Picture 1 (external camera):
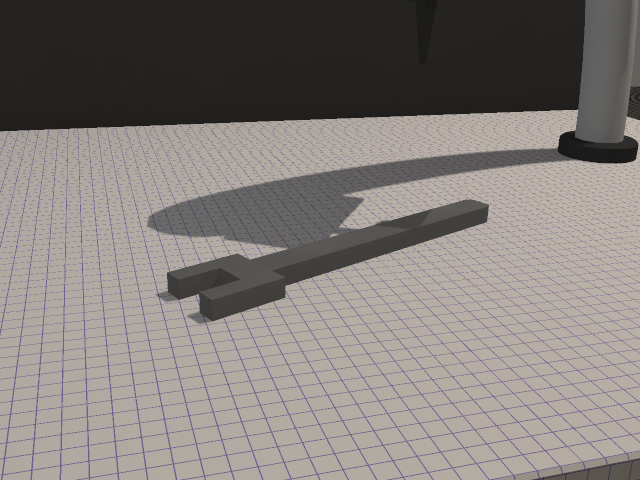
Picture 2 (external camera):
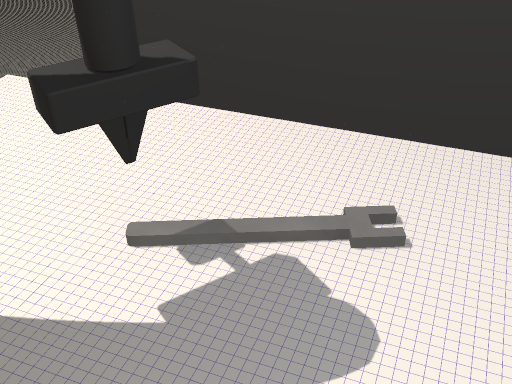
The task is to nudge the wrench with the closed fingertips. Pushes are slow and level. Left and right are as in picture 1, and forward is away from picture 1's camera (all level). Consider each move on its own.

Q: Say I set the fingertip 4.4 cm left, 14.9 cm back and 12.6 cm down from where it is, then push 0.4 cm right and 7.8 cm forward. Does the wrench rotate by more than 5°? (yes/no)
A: yes

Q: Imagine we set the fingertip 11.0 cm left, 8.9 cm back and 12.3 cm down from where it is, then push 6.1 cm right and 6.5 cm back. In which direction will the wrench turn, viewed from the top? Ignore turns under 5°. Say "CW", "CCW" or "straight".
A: CCW

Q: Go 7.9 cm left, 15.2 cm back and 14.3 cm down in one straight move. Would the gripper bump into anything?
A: Yes

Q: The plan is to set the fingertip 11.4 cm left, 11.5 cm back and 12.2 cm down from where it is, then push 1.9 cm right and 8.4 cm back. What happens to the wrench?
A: It slides, and turns counterclockwise by about 15° (seen from above).

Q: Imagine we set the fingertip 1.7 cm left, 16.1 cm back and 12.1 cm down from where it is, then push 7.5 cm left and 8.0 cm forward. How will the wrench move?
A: It slides, and turns counterclockwise by about 25° (seen from above).

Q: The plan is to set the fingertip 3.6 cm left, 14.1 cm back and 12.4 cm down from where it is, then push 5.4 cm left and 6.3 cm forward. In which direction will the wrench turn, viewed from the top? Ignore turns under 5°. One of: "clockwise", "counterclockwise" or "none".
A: counterclockwise

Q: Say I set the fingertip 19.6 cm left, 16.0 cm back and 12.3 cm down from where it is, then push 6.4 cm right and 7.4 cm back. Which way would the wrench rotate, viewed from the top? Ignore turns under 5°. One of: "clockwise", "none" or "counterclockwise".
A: counterclockwise

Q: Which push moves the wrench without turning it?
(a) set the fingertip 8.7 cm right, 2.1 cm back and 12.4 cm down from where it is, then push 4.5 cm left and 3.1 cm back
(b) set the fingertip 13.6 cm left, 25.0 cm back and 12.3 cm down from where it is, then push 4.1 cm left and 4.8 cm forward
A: (a)
